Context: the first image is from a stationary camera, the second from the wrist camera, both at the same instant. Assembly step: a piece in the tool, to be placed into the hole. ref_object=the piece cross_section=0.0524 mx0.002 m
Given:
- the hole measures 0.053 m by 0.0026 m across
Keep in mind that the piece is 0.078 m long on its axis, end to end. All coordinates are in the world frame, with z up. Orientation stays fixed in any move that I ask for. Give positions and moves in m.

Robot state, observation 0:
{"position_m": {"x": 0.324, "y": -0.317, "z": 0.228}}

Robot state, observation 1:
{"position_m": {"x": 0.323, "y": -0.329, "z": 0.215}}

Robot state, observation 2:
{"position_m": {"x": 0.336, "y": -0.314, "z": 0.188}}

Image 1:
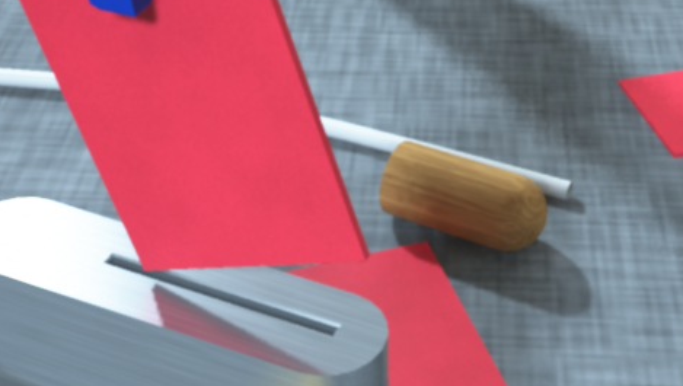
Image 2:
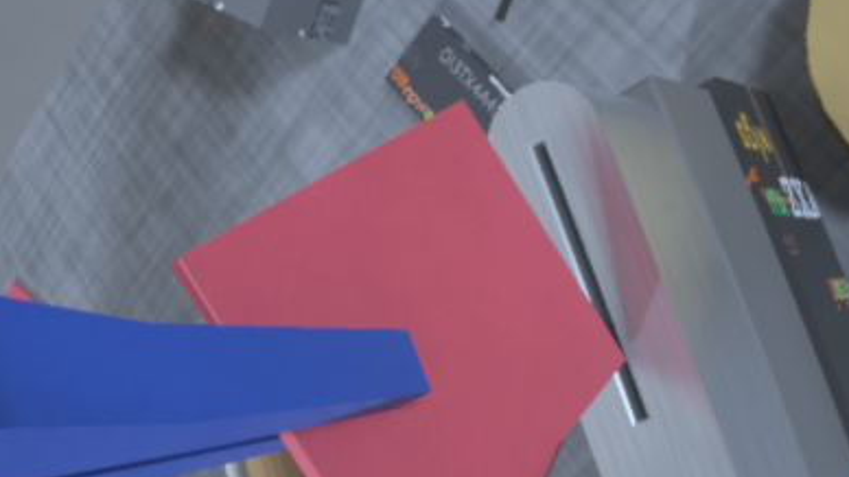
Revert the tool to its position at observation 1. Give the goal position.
{"x": 0.323, "y": -0.329, "z": 0.215}

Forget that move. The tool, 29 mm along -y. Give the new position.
{"x": 0.336, "y": -0.343, "z": 0.188}

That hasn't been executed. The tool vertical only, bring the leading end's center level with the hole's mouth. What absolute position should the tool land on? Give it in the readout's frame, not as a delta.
{"x": 0.336, "y": -0.314, "z": 0.177}
